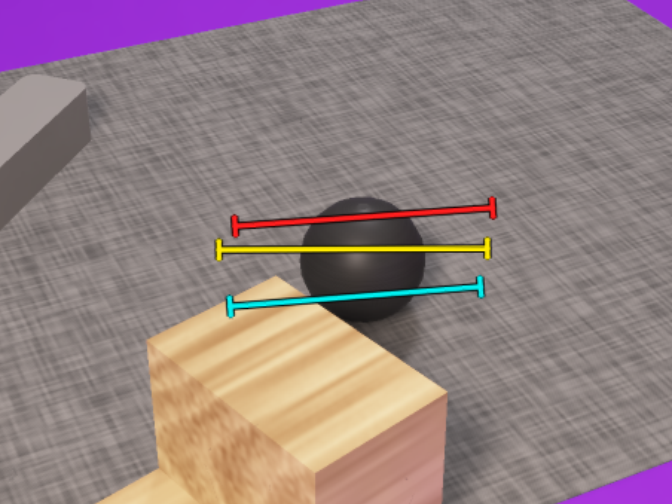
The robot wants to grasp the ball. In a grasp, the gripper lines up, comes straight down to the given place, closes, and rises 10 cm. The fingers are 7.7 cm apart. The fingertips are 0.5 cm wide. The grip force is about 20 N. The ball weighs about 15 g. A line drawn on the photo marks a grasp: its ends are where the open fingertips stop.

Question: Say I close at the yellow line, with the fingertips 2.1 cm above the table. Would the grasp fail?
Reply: No
